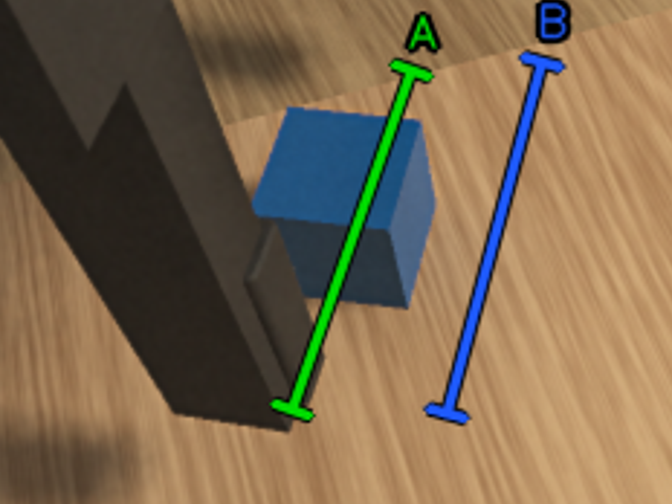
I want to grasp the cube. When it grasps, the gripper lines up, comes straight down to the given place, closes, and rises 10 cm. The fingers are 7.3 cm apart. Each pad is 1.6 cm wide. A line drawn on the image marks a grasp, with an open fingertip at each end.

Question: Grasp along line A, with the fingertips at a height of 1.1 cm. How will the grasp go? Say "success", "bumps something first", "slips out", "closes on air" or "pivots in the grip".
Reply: success
